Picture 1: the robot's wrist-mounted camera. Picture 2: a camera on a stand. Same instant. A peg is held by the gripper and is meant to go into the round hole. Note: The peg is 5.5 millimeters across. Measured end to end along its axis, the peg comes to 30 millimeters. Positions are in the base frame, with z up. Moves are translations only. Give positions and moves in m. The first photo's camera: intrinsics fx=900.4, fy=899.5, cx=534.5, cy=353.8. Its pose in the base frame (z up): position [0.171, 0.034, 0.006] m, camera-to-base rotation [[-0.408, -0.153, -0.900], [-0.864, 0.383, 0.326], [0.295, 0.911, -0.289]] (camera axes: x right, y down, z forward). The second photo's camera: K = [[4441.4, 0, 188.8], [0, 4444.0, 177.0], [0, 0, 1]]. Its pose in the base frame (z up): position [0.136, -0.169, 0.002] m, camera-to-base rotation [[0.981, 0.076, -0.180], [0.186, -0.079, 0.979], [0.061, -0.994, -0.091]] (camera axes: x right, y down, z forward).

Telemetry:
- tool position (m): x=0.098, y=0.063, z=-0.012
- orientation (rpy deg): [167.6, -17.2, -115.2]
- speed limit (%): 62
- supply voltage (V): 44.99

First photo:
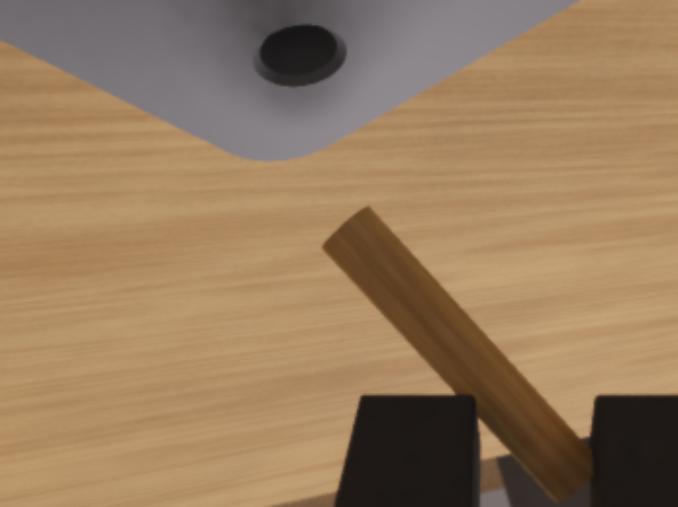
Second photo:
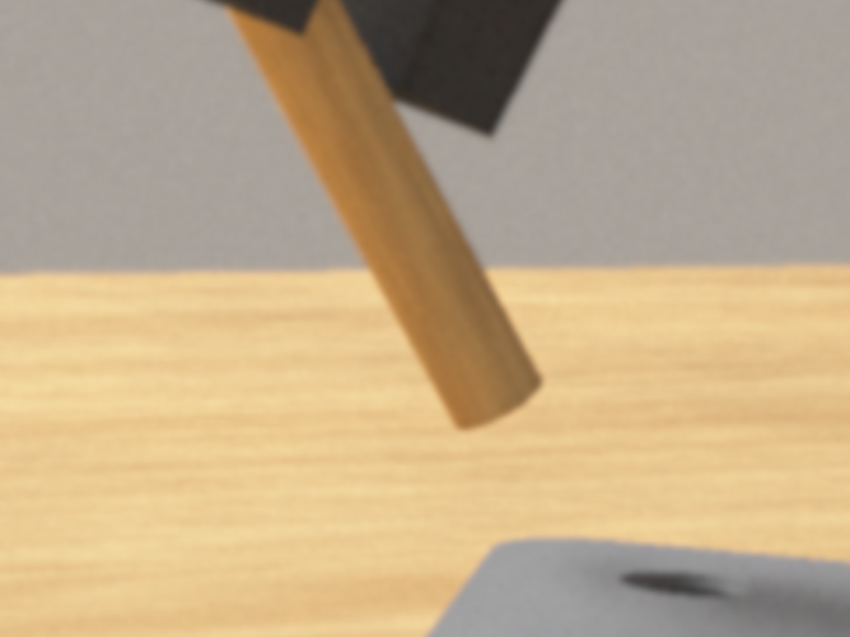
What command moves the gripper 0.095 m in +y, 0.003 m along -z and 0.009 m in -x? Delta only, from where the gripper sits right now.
x=-0.009, y=0.095, z=-0.003

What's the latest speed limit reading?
62%

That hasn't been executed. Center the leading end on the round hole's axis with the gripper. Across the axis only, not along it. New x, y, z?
x=0.109, y=0.056, z=-0.012
